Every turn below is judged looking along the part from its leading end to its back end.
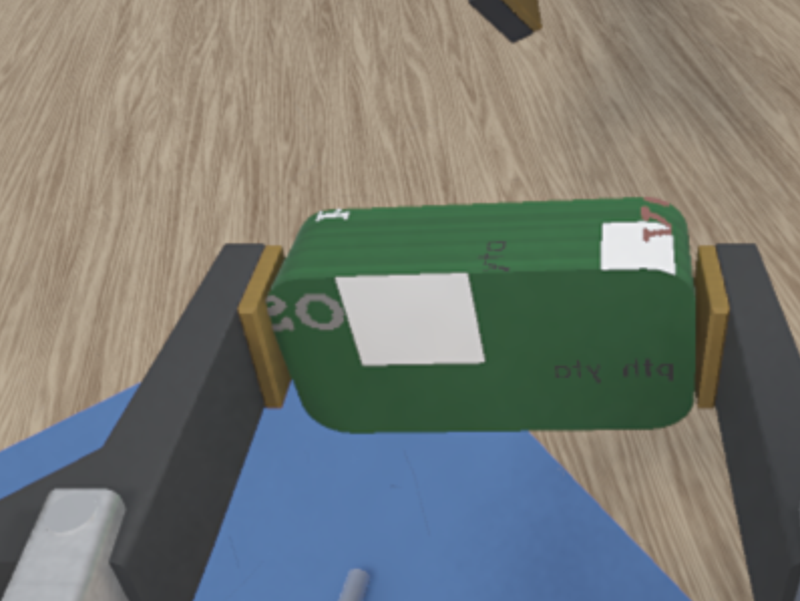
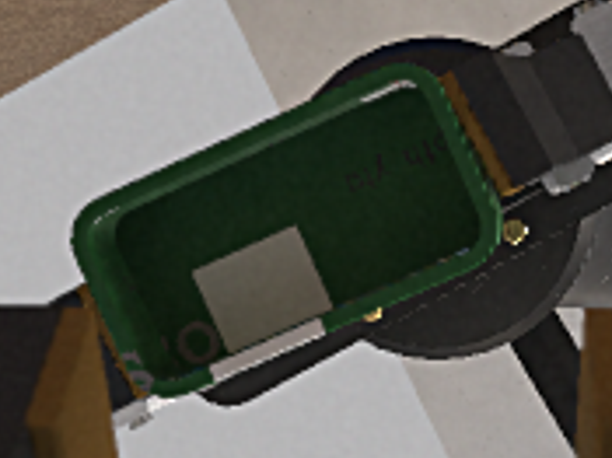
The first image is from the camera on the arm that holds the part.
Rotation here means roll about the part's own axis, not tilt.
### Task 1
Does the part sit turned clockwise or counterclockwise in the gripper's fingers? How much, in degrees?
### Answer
clockwise, 5°
